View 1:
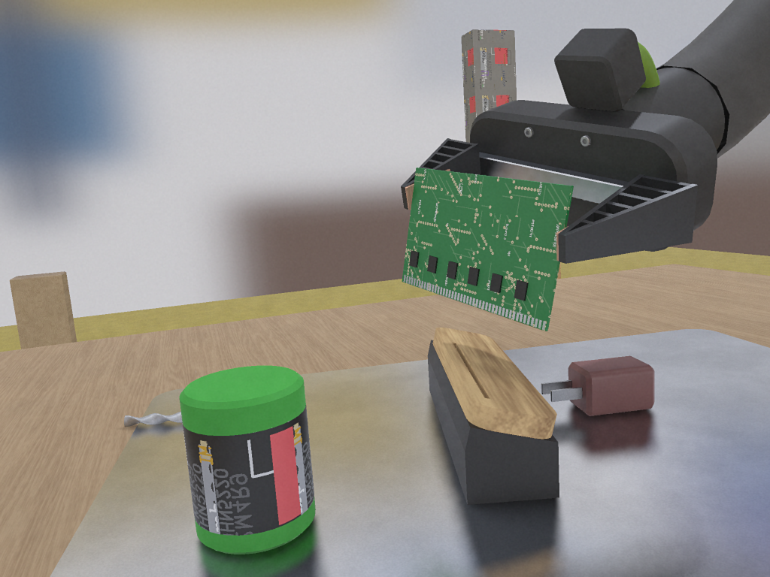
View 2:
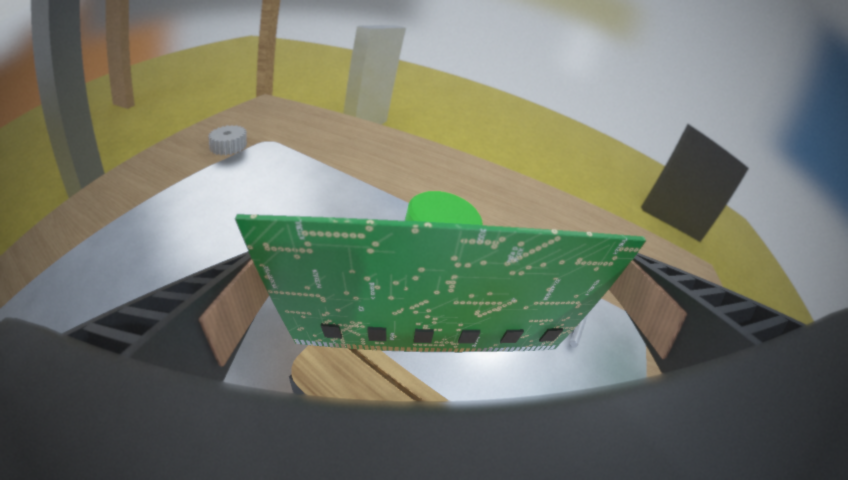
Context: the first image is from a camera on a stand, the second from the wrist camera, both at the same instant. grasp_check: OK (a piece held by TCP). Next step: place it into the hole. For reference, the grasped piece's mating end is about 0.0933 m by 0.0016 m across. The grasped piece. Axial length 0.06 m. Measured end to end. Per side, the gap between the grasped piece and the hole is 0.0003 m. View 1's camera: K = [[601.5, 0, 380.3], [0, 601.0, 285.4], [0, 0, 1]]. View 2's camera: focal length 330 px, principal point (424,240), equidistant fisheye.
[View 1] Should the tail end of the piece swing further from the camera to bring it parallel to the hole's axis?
Yes

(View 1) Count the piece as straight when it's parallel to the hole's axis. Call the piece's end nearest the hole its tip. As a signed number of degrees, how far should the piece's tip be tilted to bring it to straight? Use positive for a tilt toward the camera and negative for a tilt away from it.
+3°

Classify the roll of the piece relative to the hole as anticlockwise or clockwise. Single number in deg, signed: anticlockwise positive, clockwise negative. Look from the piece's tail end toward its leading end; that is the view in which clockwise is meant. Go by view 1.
+37

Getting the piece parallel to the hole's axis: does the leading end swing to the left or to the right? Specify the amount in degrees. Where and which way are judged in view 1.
Left, 3°

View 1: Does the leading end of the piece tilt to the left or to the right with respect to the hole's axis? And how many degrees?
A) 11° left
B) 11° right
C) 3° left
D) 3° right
D

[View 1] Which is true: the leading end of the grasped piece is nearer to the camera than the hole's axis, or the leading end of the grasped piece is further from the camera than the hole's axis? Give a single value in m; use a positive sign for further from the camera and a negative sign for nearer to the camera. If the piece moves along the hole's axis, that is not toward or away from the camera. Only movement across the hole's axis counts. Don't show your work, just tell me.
-0.0136

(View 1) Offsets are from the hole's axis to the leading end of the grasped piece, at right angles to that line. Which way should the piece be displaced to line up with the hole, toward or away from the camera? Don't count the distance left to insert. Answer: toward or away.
away

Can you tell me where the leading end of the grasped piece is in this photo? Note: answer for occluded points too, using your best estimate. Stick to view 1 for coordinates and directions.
(465,303)

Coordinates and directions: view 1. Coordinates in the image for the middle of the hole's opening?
(468,366)

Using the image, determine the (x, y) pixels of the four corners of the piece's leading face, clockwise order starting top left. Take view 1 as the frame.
(404,282), (406,282), (543,329), (541,329)

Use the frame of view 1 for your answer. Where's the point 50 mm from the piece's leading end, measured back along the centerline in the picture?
(481,197)

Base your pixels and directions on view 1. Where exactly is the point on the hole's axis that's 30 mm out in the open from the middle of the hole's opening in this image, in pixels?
(481,308)

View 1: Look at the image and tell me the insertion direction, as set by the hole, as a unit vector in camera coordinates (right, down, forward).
[-0.19, 0.97, 0.15]

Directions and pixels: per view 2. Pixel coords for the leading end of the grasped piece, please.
(429,350)

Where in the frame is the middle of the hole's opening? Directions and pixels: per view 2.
(430,408)

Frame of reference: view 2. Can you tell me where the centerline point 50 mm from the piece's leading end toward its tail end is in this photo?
(452,258)

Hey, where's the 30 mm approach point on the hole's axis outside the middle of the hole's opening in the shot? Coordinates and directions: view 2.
(438,395)

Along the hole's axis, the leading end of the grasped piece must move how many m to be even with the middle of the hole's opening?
0.0329 m

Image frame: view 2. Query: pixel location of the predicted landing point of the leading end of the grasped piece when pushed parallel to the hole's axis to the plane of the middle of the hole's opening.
(422,374)

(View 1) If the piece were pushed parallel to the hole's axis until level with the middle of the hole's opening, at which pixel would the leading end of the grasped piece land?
(451,369)

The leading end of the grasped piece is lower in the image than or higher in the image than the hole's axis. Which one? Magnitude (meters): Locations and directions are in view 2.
Higher, 0.0153 m

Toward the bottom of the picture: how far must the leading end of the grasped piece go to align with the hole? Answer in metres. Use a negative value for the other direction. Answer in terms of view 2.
+0.0153

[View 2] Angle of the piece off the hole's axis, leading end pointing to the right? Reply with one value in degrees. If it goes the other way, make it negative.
0

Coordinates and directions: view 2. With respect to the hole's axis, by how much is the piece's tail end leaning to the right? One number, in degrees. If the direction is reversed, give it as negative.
0
